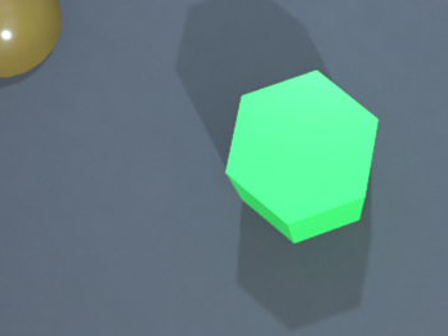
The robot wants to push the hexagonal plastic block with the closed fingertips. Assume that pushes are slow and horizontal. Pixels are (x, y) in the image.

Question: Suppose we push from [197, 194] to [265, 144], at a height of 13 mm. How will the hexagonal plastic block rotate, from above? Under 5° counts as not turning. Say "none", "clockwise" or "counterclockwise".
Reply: clockwise
